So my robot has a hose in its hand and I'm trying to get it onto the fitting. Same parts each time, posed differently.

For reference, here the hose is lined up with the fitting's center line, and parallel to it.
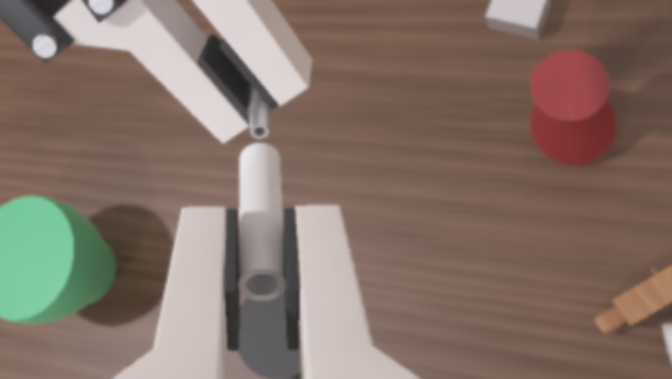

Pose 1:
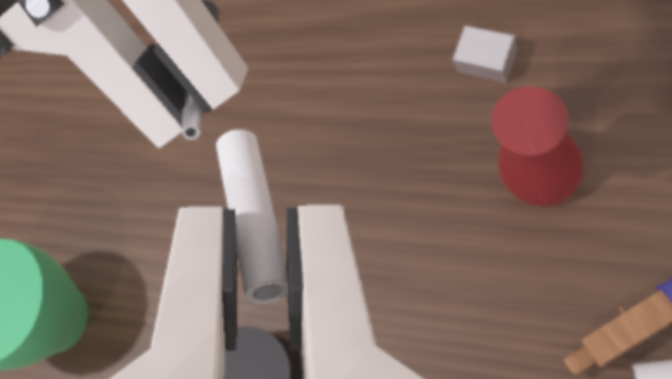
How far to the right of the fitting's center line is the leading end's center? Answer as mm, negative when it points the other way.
+8
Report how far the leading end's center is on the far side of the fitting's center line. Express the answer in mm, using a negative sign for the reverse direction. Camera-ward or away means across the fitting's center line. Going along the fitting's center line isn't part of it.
-6
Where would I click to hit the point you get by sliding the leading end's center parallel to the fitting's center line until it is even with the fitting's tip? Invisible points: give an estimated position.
(237, 107)

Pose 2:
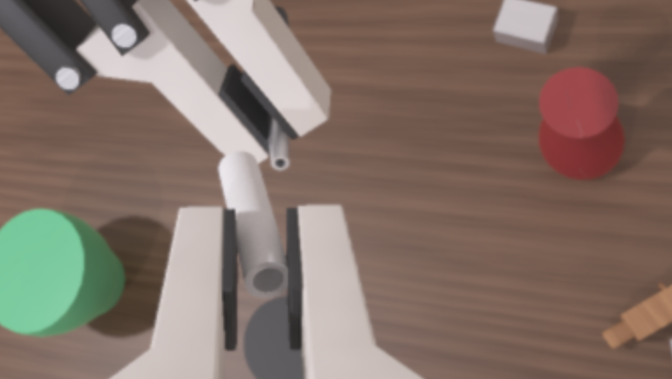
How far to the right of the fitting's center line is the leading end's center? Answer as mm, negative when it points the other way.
-8
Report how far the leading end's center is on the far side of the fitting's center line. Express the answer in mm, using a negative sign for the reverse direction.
-5
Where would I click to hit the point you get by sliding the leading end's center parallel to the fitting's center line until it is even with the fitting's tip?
(238, 144)

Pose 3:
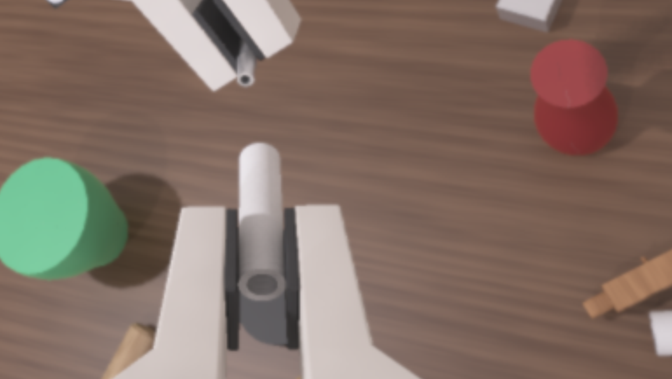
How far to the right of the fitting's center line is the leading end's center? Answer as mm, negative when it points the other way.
+4
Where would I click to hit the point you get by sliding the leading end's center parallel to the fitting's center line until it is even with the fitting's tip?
(266, 81)

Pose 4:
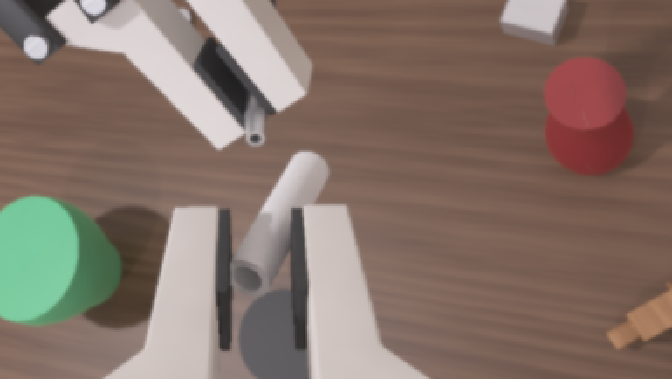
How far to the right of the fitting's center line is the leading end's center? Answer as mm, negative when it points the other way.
+10
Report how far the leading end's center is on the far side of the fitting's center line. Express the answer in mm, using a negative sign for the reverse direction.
+3
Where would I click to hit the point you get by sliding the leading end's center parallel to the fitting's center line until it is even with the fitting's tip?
(309, 152)
